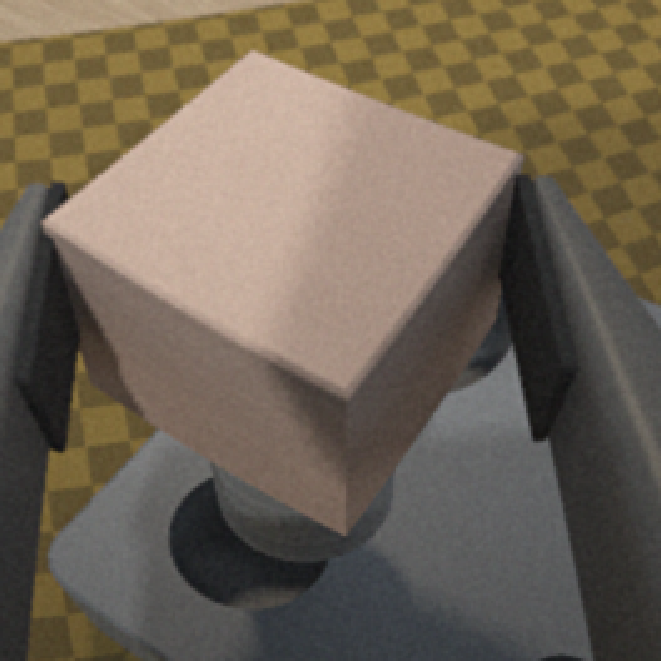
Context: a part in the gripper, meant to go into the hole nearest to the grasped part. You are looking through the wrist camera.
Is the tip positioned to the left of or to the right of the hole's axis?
right
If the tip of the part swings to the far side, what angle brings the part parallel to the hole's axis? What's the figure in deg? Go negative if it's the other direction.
6
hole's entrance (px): (250, 537)
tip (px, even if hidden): (305, 494)
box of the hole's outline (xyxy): [168, 469, 332, 609]
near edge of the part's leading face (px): (313, 554)
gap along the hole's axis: 22.0 mm
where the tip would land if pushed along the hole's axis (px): (307, 539)
